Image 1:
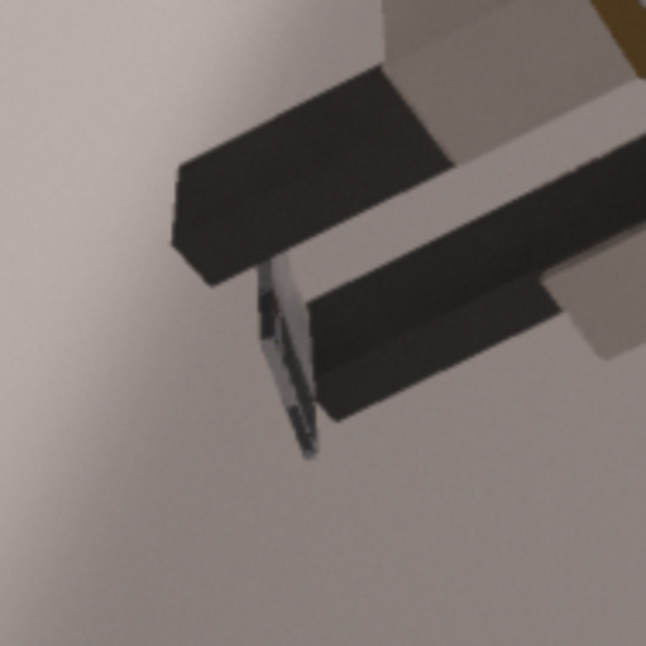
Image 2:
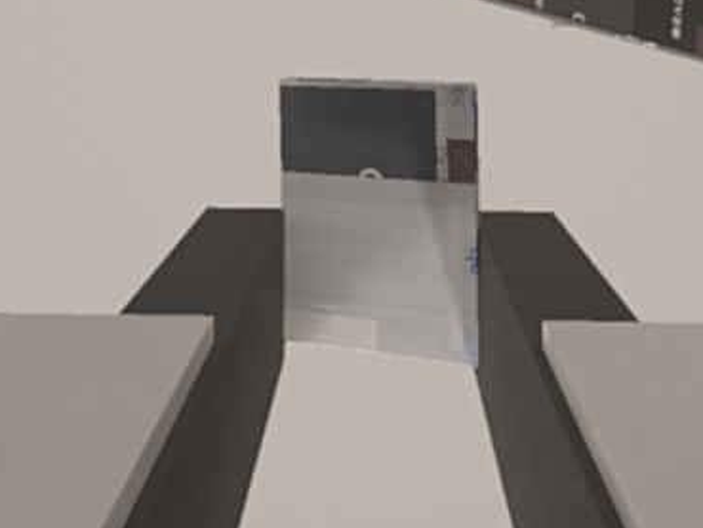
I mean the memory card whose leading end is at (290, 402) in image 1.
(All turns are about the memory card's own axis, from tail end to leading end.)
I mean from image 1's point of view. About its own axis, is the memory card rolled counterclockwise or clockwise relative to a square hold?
Clockwise
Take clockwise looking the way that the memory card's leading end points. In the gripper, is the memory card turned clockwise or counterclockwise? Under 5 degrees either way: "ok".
Counterclockwise
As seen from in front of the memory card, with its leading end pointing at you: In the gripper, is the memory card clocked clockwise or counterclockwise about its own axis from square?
Clockwise
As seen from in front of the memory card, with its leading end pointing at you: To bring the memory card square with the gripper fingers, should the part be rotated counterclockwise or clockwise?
Counterclockwise
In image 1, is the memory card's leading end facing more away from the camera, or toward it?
Toward
